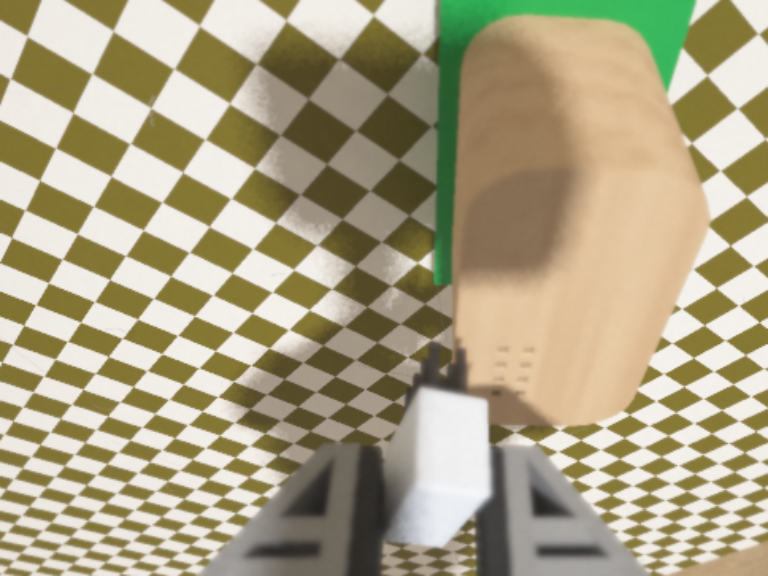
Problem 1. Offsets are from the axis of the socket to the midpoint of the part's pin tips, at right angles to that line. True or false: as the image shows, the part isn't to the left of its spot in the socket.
False

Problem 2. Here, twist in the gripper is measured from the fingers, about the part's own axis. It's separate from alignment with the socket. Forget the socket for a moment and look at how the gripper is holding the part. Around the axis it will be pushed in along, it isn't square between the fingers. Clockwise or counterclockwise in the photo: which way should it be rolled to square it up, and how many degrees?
counterclockwise, 17 degrees

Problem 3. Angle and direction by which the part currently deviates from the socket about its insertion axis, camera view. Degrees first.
17° clockwise

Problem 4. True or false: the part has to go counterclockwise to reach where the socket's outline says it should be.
True.

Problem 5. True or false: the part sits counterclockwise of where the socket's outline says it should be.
False.

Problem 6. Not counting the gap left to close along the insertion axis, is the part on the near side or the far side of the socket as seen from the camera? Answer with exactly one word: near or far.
near
